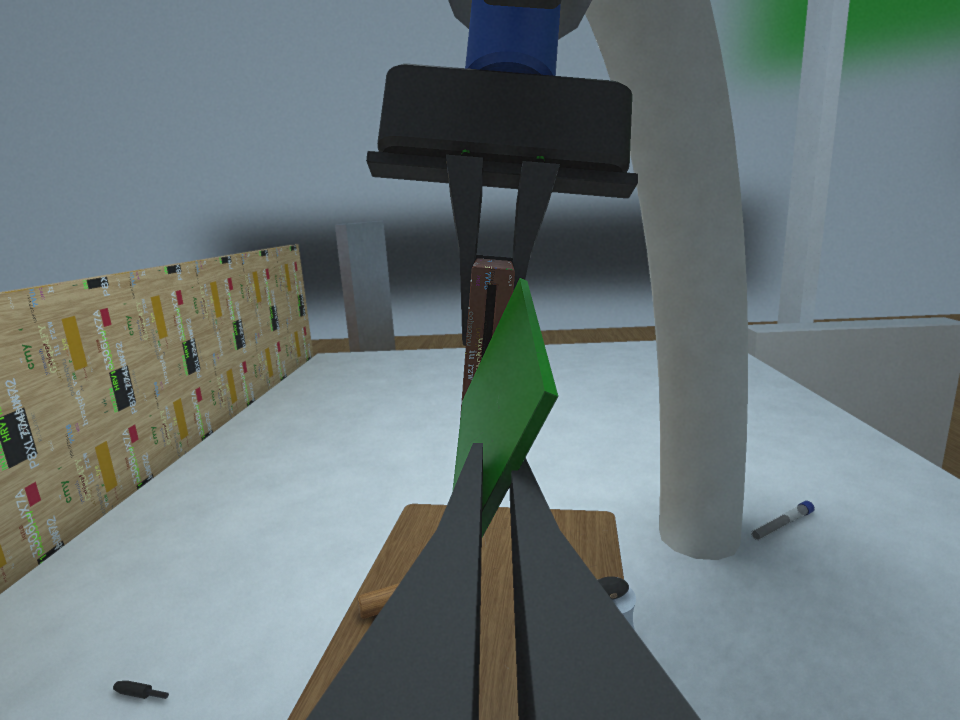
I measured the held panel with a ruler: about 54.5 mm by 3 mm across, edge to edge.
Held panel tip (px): [493, 343]
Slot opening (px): [486, 350]
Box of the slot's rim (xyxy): [476, 284, 496, 413]
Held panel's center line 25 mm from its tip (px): [493, 368]
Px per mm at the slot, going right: 2.4
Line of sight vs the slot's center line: 14.2°
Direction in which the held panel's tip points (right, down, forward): [0.02, -0.37, 0.93]
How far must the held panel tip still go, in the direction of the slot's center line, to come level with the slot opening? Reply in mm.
Unclear when looking along the axis: probably 12 to 36 mm. A side view would settle it.
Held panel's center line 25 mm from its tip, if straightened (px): [492, 360]
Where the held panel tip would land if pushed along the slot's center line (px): [493, 333]
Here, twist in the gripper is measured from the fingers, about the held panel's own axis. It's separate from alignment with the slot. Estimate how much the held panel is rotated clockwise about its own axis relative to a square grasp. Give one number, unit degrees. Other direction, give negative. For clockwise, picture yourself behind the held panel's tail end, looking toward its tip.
23.7
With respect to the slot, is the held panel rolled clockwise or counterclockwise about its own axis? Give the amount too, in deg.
18.9° clockwise
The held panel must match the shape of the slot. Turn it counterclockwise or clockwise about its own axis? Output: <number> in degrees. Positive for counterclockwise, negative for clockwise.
18.9
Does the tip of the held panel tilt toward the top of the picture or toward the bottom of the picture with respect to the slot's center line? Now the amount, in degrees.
6.6° up
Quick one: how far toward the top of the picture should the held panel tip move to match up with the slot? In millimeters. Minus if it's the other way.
-7.3
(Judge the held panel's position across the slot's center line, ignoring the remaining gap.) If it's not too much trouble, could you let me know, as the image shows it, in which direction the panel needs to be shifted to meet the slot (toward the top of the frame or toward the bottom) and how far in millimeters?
Toward the bottom of the frame, 7.3 mm
